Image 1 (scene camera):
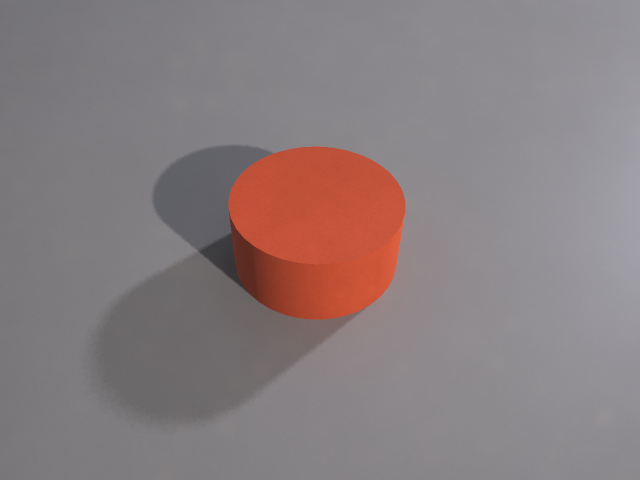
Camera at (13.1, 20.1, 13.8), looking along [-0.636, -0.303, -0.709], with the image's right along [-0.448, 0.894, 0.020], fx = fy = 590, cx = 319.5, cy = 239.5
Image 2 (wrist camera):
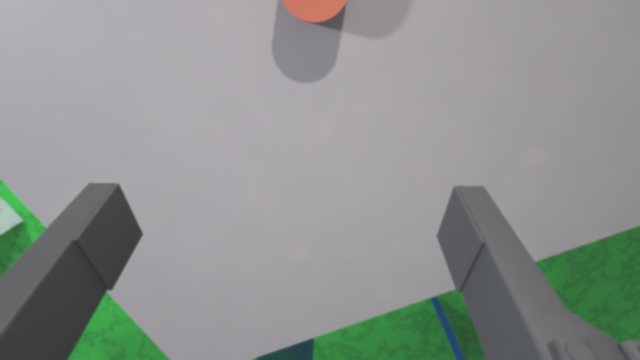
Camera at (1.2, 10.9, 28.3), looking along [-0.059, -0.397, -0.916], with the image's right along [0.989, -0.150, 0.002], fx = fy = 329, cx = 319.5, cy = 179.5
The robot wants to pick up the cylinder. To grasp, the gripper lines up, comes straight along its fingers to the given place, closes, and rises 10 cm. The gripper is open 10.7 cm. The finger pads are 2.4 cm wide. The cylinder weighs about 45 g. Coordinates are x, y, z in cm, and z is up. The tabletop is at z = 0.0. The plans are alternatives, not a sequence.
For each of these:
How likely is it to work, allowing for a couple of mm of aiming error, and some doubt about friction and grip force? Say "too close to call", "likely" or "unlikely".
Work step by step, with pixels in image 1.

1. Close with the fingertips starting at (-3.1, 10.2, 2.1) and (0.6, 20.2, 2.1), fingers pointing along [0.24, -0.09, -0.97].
Open fingertips: (270, 98) and (518, 256)
Their height above the table: 2.1 cm
Way in: clear.
The fingers overlap it by 0.2 cm from their tips.
They meet a corner or a slope.
That's too steep for friction to hold.
Answer: unlikely

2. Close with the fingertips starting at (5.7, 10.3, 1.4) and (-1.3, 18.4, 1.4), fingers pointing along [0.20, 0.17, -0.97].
Open fingertips: (115, 268) and (469, 212)
Their height above the table: 1.4 cm
Way in: clear.
The fingers overlap it by 1.3 cm from their tips.
Width at the pads: 5.1 cm
Once gripped, the pads press on it head-on.
Weight: about 45 g
Center of mass: (316, 228)
The pads can hold that.
Answer: likely

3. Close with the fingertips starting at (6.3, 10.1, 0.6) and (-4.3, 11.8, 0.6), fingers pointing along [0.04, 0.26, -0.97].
Open fingertips: (102, 300) and (322, 127)
Their height above the table: 0.6 cm
Way in: clear.
The fingers overlap it by 1.1 cm from their tips.
They only catch its edge, so the first finger pushes it aside.
Answer: unlikely

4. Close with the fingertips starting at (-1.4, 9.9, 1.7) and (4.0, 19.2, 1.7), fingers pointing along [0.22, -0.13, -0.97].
Open fingertips: (240, 129) and (441, 341)
Their height above the table: 1.7 cm
Way in: clear.
The fingers overlap it by 1.0 cm from their tips.
Width at the pads: 5.1 cm
Once gripped, the pads press on it head-on.
Weight: about 45 g
Center of mass: (316, 228)
The pads can hold that.
Answer: likely

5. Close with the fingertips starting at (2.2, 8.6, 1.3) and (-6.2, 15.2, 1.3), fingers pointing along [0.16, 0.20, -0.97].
Open fingertips: (147, 184) and (424, 110)
Their height above the table: 1.3 cm
Way in: clear.
Between the pads: nothing. They close 0.3 cm to the side of it.
Answer: unlikely

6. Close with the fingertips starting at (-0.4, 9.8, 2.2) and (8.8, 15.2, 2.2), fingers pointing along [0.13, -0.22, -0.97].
Open fingertips: (217, 131) and (193, 425)
Their height above the table: 2.2 cm
Way in: clear.
The fingers overlap it by 0.6 cm from their tips.
They only catch its edge, so the first finger pushes it aside.
Answer: unlikely
